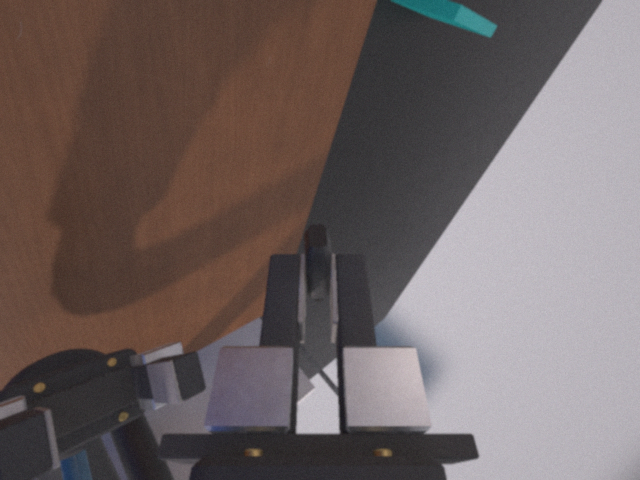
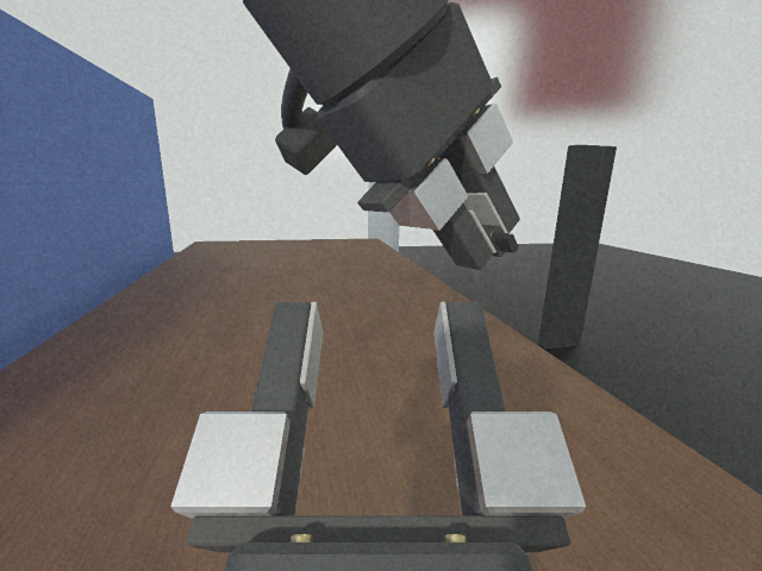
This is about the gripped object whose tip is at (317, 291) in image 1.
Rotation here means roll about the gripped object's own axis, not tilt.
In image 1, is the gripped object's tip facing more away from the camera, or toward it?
away
